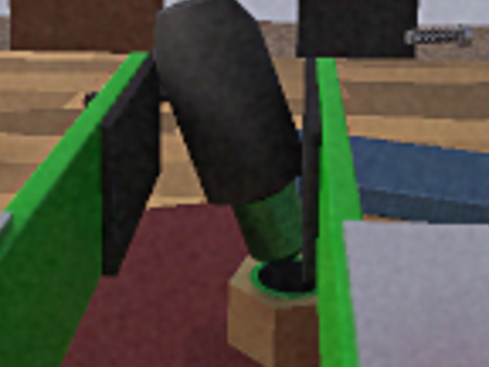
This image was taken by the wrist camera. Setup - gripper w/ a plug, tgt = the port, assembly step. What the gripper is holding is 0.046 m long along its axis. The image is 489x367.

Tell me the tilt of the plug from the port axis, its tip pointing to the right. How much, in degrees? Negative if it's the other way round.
21
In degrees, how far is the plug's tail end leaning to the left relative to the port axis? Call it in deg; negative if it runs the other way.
21
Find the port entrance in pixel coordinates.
(292, 276)
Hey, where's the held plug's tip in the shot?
(284, 251)
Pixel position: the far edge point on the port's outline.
(293, 259)
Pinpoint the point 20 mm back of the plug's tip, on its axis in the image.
(245, 146)
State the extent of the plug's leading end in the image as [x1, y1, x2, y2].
[262, 239, 306, 264]
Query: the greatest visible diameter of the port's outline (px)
71
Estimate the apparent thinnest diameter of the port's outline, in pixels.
35
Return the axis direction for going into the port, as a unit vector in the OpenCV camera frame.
[-0.03, 0.98, 0.20]
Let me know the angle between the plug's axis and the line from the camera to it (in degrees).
66
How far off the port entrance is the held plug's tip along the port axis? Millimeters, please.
3.8 mm
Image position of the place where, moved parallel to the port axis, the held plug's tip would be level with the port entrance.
(284, 271)
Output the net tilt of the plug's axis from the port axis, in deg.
21
